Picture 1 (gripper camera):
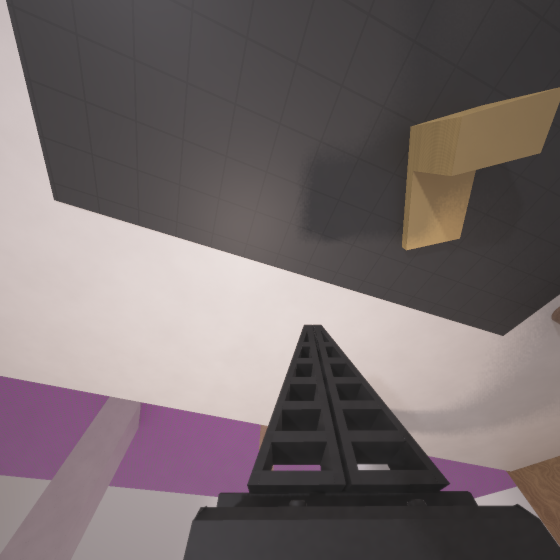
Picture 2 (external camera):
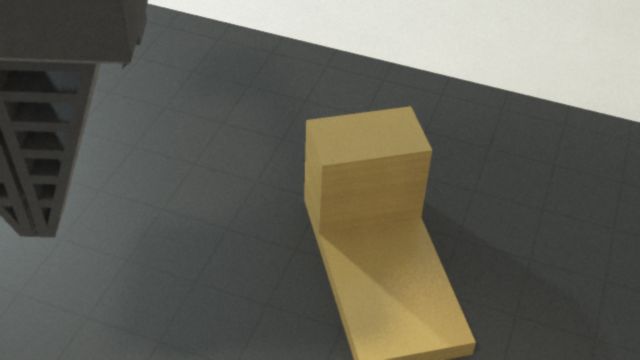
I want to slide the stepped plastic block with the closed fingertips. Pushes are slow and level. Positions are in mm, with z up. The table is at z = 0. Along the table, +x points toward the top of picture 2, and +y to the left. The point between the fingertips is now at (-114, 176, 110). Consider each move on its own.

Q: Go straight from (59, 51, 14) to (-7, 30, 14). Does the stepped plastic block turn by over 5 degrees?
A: Yes.

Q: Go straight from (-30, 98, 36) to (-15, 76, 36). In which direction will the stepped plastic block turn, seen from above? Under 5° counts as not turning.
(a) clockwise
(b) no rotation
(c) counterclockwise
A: a

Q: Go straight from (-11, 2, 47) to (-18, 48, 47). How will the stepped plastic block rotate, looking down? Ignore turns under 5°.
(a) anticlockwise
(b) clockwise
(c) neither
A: c
